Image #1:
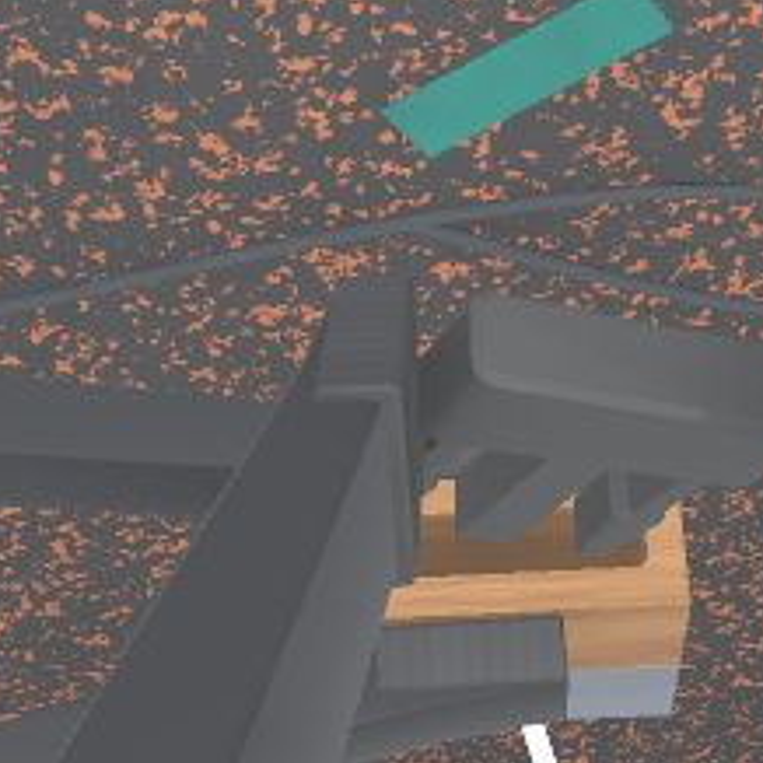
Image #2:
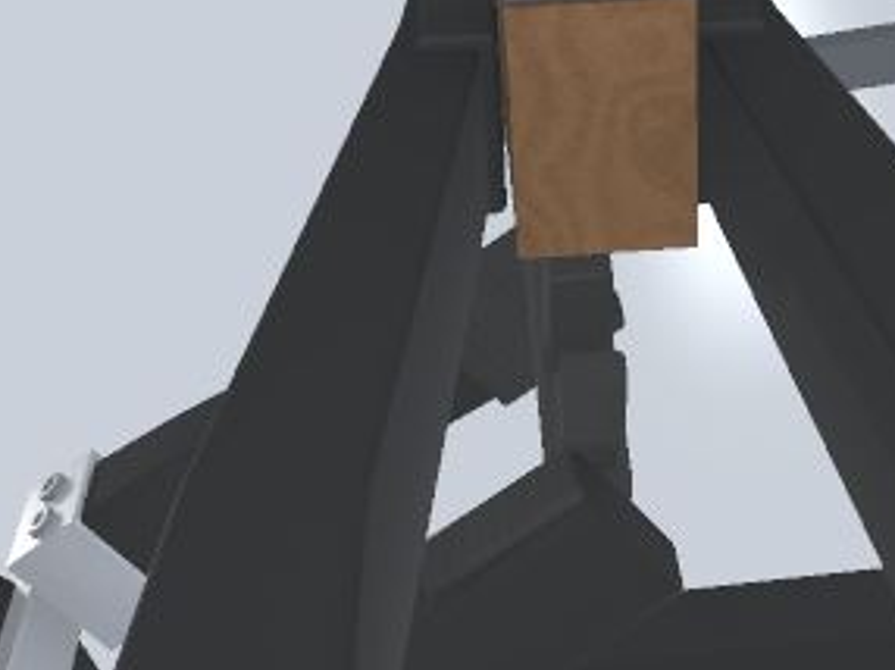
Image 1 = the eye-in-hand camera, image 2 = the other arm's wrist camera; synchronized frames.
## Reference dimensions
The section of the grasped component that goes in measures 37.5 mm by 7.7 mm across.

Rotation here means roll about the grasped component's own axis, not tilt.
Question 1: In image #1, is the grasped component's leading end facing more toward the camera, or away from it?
away
